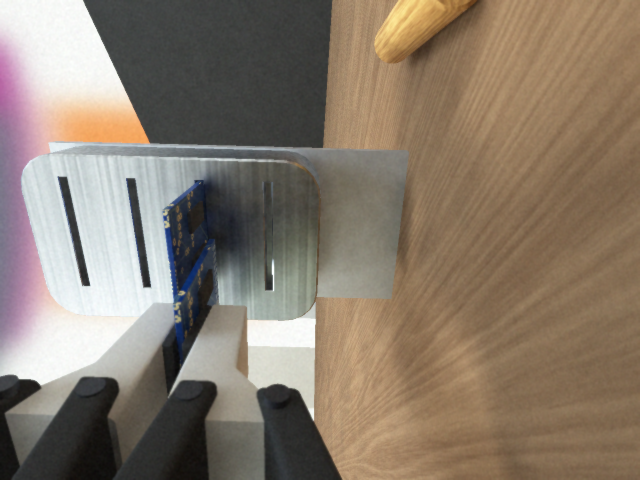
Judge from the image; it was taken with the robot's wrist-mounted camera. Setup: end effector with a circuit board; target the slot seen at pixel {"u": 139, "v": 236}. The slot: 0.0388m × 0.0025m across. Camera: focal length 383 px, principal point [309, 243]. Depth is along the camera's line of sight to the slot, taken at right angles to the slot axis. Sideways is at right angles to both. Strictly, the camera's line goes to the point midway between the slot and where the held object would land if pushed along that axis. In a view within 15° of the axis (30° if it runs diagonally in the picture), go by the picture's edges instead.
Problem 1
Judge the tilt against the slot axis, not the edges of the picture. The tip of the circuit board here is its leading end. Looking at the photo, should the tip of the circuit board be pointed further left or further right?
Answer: It should be pointed further right.

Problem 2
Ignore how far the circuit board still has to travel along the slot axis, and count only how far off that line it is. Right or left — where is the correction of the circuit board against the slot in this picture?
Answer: Left

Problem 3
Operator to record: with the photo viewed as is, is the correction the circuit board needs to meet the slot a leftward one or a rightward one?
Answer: Leftward

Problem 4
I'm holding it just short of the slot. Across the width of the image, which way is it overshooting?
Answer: To the right.
